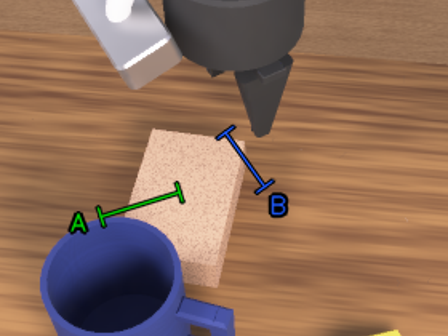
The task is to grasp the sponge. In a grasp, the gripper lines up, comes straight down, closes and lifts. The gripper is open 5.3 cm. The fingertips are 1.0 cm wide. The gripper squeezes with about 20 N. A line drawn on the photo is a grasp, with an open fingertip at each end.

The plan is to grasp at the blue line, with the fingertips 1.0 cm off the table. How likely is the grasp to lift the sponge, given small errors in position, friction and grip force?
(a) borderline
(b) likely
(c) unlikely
c
